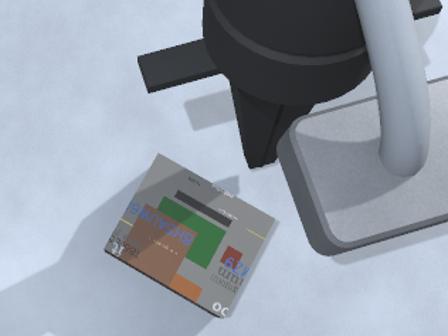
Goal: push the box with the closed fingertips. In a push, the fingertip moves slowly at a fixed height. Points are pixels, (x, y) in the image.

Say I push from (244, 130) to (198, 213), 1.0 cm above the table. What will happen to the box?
It slides along with almost no turn.
